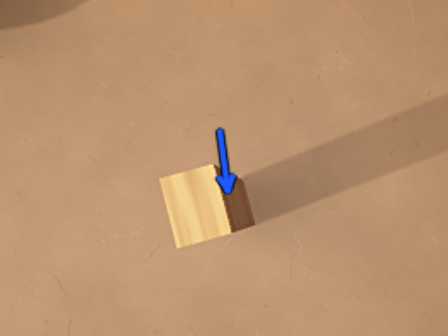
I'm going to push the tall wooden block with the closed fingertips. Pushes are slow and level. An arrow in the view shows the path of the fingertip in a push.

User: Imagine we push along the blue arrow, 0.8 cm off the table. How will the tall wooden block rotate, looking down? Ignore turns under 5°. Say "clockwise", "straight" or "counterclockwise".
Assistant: straight
